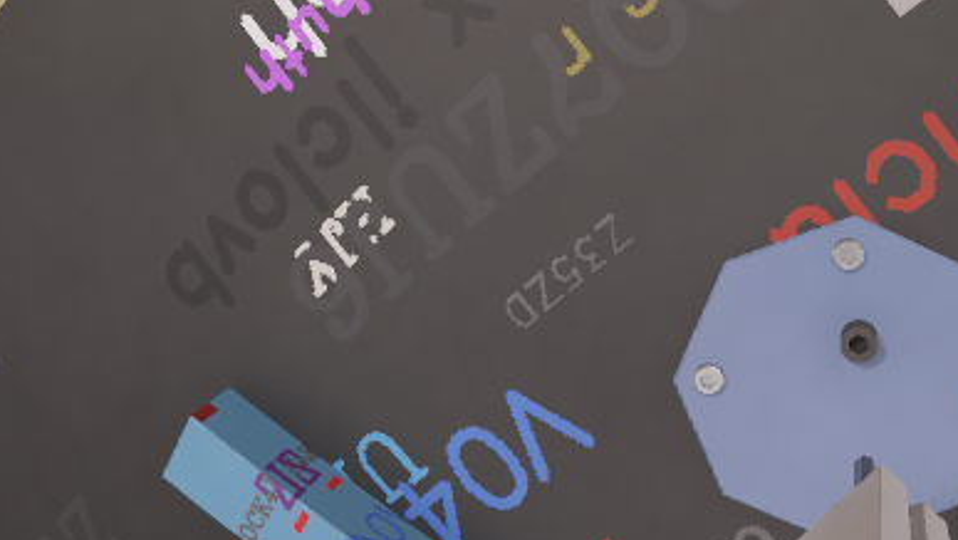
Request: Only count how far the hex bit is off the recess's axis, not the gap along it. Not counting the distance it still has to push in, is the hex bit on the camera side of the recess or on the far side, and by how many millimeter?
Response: On the far side, 2.2 mm.
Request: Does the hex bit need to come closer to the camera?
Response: Yes.
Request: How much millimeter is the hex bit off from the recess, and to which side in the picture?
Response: 1.1 mm to the right
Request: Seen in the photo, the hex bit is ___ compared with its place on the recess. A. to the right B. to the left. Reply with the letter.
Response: A
